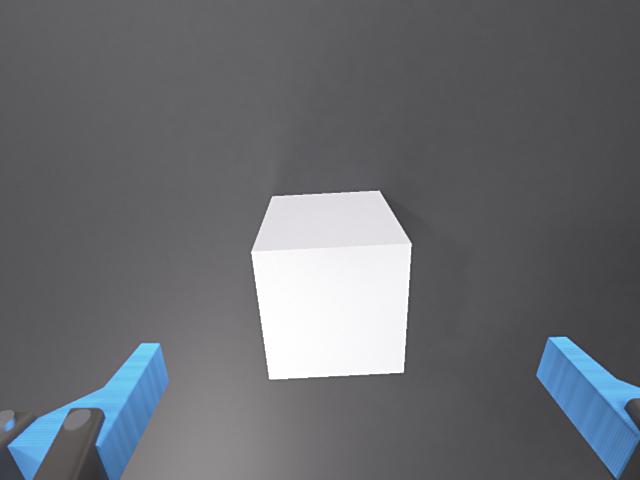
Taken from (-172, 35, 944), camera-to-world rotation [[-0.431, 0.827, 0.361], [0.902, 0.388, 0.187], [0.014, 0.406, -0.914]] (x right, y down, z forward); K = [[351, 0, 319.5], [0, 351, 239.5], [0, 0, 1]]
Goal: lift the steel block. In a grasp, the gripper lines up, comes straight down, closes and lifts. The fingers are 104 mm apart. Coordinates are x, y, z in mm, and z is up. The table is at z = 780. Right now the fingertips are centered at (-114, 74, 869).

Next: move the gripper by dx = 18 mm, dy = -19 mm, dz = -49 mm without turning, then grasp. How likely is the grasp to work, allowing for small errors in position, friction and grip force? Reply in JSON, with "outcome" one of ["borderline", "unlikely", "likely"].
{"outcome": "likely"}

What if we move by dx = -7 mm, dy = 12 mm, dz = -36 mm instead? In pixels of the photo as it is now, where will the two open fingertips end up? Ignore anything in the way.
(241, 287) and (523, 284)

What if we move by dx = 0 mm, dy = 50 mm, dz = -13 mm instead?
(326, 383) and (635, 378)

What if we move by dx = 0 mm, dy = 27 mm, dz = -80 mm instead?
(280, 263) and (489, 261)

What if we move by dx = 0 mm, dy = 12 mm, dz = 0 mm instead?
(207, 377) and (576, 371)

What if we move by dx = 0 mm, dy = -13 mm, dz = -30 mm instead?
(163, 287) and (462, 283)
